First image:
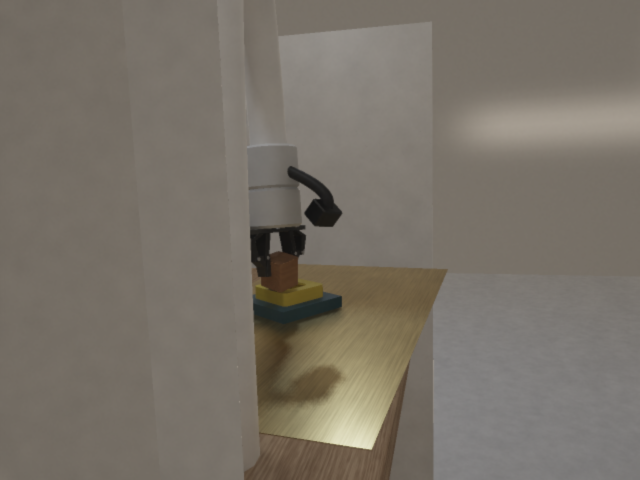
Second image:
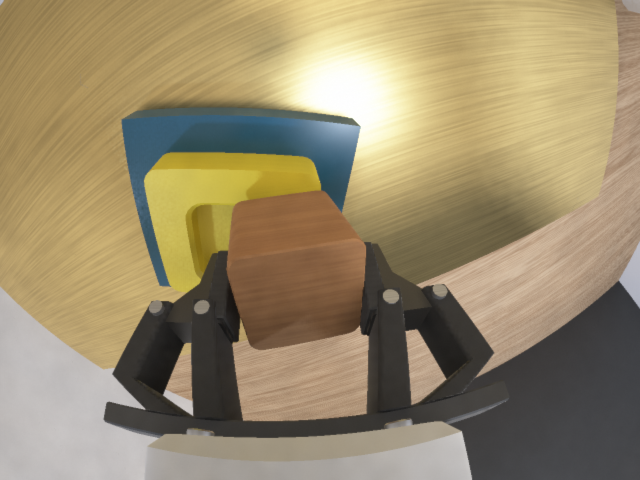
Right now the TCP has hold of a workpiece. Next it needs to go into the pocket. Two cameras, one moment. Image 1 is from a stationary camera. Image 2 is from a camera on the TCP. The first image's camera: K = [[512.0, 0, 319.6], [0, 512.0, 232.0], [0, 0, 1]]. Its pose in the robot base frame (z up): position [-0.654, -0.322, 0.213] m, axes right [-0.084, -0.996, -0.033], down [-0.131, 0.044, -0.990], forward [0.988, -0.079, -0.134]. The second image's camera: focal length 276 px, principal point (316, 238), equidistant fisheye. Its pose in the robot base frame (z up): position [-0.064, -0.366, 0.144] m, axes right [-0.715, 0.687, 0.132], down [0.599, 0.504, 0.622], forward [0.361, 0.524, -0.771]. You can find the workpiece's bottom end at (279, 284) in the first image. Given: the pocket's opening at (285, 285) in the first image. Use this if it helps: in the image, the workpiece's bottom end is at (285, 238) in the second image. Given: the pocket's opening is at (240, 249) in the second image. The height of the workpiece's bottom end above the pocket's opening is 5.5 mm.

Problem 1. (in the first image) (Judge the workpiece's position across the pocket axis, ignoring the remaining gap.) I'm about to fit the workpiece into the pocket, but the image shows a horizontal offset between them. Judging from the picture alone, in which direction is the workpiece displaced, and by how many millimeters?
Left, 7 mm.

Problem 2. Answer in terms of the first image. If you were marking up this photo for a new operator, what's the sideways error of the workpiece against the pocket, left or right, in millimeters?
Left, 7 mm

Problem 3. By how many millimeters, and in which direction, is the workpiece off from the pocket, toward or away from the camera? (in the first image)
20 mm toward the camera

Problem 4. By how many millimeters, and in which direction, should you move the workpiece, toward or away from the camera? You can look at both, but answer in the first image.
20 mm away from the camera

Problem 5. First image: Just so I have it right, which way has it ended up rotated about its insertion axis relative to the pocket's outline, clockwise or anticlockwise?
Anticlockwise

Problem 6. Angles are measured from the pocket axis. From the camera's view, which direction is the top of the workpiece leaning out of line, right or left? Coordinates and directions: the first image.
Right

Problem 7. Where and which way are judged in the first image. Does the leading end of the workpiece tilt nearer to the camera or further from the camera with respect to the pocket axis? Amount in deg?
Further, 10 degrees
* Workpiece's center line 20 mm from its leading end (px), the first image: (279, 270)
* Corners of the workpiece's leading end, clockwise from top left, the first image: (259, 285), (278, 277), (298, 284), (280, 292)
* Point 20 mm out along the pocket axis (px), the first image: (284, 270)
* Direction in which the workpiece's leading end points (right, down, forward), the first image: [-0.03, 0.95, 0.31]
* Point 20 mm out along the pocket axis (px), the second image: (237, 284)
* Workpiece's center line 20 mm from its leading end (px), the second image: (293, 268)
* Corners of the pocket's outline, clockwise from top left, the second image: (188, 207), (292, 210), (285, 282), (200, 280)
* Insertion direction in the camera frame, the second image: [-0.13, -0.62, 0.77]
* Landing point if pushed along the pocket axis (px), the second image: (284, 229)
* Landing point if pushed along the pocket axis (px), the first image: (279, 289)

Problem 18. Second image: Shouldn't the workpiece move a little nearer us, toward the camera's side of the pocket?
No

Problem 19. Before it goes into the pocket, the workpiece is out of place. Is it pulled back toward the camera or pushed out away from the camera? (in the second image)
Pulled back
